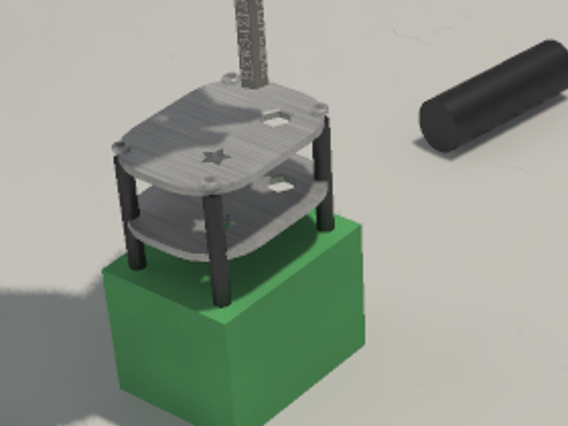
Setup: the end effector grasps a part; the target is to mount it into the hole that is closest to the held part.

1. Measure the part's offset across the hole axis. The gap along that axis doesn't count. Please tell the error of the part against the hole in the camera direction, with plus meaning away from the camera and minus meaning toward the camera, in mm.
+2.7 mm

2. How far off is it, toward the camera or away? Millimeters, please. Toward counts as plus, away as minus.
-2.7 mm

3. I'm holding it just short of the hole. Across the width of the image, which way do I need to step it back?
To the right.

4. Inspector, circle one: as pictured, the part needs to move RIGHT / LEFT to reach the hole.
Right
